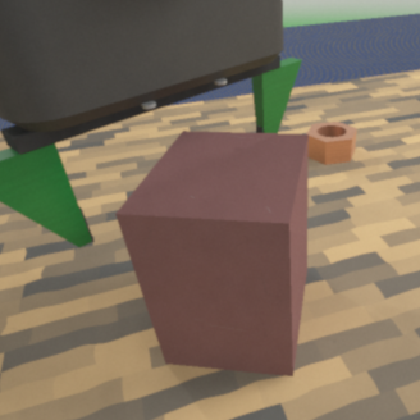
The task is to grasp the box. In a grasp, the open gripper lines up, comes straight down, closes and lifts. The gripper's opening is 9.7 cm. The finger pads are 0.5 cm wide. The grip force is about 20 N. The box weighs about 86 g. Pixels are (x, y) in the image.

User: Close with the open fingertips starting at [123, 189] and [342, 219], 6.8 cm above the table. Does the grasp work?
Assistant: Yes.
